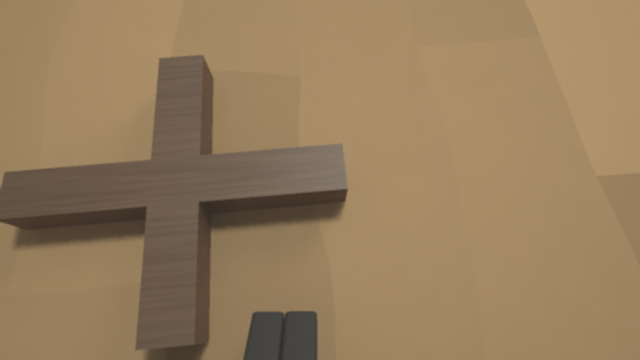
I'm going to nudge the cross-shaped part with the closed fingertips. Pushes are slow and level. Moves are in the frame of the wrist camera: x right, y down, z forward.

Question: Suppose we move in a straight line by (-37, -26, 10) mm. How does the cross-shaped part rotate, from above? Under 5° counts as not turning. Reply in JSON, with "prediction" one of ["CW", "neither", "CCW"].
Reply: {"prediction": "CW"}
